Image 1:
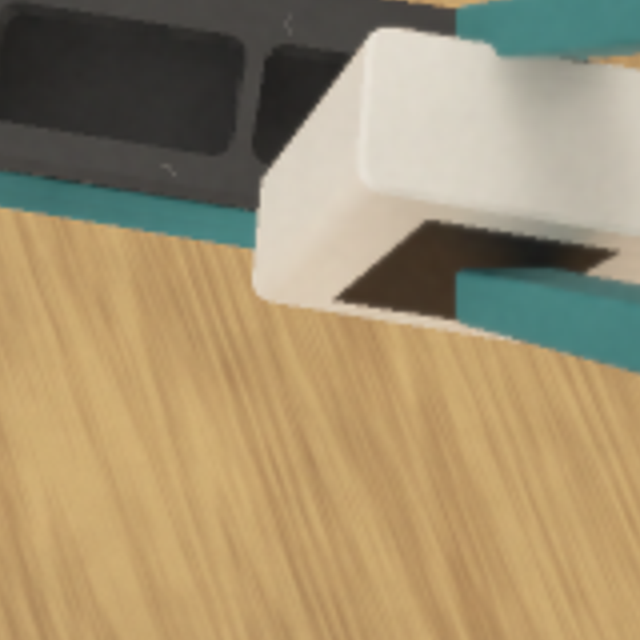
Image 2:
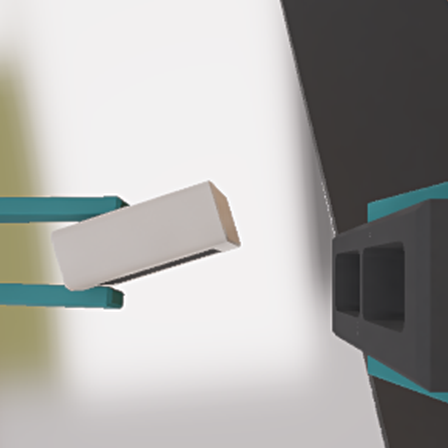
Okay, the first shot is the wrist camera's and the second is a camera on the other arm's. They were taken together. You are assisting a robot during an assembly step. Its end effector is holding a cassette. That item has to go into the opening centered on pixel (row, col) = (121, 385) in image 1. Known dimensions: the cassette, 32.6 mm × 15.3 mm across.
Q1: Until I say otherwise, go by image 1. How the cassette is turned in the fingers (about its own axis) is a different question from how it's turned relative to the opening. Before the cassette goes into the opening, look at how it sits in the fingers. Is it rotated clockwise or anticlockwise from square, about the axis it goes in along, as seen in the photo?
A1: It's rotated clockwise from square.
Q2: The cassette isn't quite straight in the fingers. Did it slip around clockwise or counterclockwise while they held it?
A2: It slipped around clockwise, 10 degrees.
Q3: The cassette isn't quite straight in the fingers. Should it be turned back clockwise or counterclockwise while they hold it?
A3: It should be turned back counterclockwise, 10 degrees.
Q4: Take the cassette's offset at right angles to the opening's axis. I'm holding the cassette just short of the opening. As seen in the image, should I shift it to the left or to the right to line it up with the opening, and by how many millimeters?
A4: To the right, 3 mm
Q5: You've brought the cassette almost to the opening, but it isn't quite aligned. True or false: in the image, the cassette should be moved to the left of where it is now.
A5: False
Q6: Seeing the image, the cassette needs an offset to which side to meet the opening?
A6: The right
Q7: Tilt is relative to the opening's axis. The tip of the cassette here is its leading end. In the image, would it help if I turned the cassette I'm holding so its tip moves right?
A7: Yes
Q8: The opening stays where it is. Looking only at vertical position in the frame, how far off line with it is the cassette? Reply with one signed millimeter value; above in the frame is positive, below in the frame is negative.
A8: -17 mm
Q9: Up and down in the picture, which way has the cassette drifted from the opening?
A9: Down
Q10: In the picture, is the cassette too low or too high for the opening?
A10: It's too low in the picture.
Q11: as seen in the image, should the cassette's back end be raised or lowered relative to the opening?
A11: it should be lowered.
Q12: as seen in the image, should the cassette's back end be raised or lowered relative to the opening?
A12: it should be lowered.
